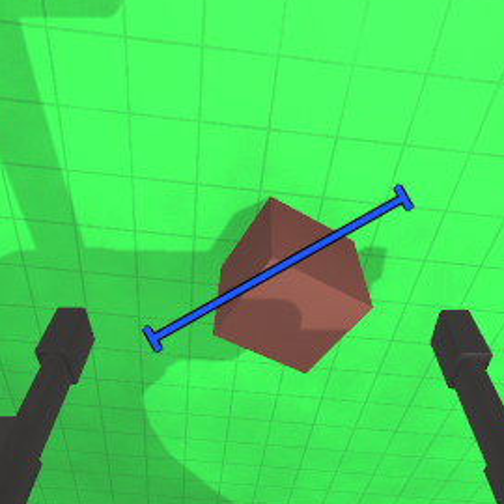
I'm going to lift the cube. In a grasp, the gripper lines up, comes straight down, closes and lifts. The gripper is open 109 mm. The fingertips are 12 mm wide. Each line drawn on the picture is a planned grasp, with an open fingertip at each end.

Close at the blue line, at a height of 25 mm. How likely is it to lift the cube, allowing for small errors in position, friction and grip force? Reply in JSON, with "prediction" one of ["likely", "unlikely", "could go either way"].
{"prediction": "likely"}
